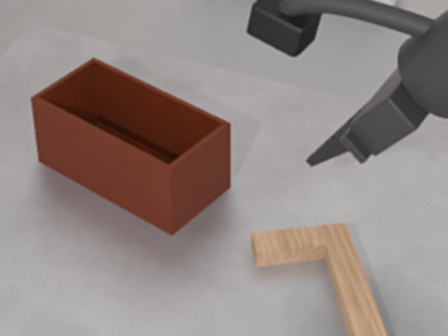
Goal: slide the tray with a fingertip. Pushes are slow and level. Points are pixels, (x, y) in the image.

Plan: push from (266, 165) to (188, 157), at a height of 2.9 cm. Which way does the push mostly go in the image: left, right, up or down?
left

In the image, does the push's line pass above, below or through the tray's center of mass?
Through it

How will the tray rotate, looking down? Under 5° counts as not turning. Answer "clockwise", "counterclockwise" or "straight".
straight
